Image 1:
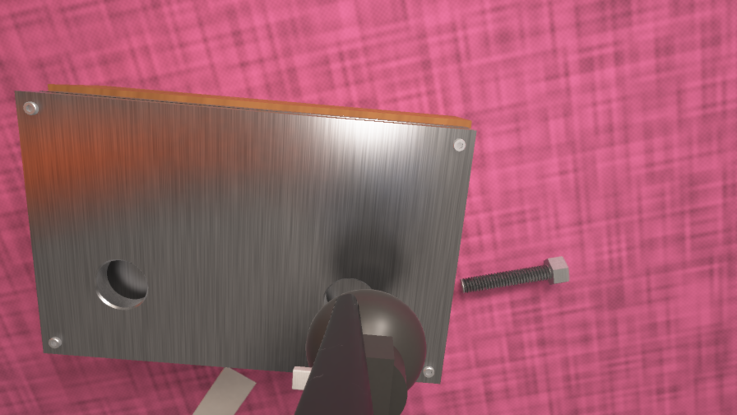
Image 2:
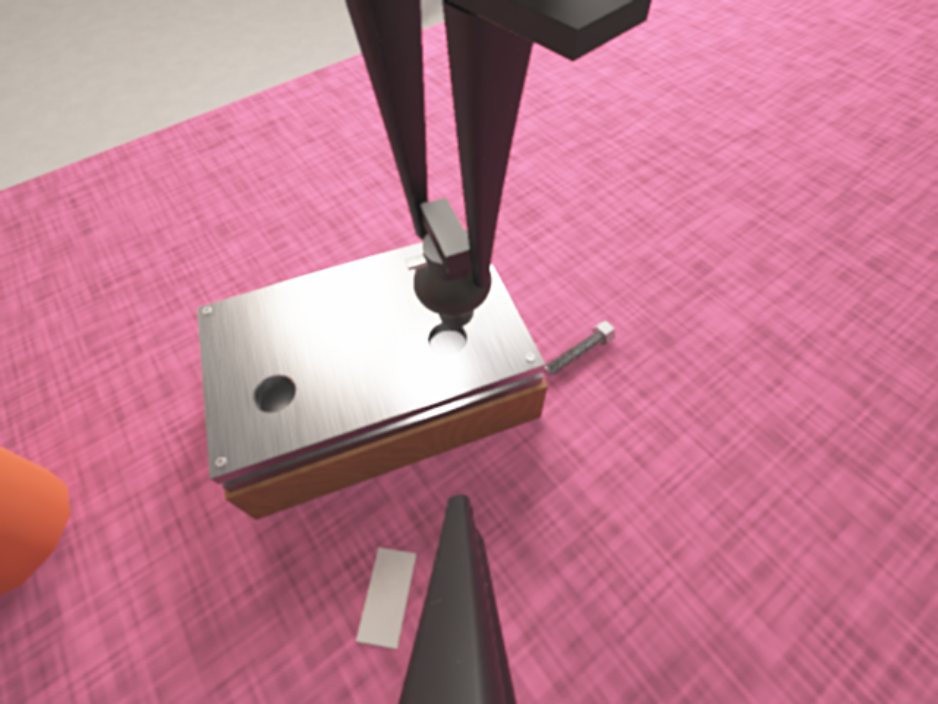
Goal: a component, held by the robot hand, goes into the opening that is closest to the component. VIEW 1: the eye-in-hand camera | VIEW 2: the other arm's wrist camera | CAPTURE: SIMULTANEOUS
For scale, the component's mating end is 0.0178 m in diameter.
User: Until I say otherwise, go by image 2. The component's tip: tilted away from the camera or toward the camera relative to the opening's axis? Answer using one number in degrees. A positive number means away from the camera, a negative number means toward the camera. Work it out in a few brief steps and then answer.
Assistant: If it were straight, the component would be seen about 38° from end-on
It's seen about 39° from end-on
Its tail end leans 39 - 38 = 1° away from the camera, so its tip points toward the camera
=> -1
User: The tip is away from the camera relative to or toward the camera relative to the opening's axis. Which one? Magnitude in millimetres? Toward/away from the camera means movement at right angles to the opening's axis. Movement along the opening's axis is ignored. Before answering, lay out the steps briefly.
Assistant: Image 2: tip at (456, 314), opening at (447, 337)
Image 1: tip at (367, 312), opening at (349, 303)
Let g be the gap along the axis, d the offset away from image 2's camera, and s the offset to the right in image 2
s ≈ 5.8 mm
In image 2 it looks 10.8 mm out along the axis: 0.58 g + 0.82 d - 0.02 s = 10.8
In image 1 it looks 2.4 mm out along the axis: 0.45 g - 0.87 d + 0.2 s = 2.4
Solving: g = 12.0 mm, d = 4.8 mm
=> Away, 4.8 mm
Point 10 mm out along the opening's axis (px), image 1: (348, 315)
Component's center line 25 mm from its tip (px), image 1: (365, 349)
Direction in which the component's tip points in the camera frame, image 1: [0.02, -0.22, 0.98]
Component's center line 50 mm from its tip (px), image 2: (447, 238)
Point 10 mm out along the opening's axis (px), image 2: (445, 326)
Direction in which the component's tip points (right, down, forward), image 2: [0.06, 0.57, 0.82]
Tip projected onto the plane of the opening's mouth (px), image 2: (457, 328)
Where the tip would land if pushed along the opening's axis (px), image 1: (367, 297)
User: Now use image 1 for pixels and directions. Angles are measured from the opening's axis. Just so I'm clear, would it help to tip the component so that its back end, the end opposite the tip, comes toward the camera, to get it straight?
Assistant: No
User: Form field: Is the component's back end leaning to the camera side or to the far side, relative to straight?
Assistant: The back end leans 2° to the camera side.
